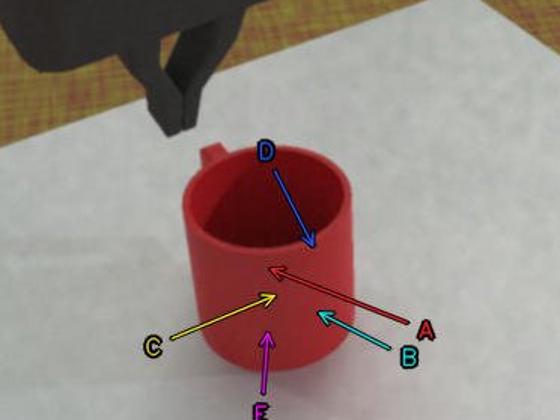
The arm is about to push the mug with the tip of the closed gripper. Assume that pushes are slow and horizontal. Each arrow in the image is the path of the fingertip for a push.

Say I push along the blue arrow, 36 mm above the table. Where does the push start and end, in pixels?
From (274, 170) to (312, 245)

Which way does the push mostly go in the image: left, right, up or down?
down

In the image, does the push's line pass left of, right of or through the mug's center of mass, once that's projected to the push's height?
Right of it

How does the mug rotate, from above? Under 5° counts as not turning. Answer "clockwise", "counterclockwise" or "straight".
clockwise
